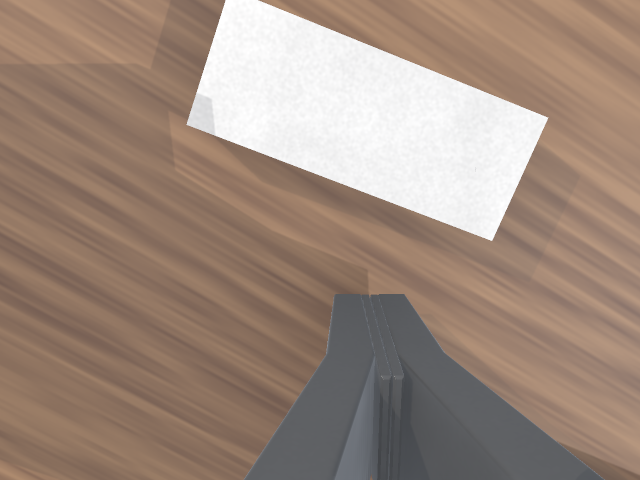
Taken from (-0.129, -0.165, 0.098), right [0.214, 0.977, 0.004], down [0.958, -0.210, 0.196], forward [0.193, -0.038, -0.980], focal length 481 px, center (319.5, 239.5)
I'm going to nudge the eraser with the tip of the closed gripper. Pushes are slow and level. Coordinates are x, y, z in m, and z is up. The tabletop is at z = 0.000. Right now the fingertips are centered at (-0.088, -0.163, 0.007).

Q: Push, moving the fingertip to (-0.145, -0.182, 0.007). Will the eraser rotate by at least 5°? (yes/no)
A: yes
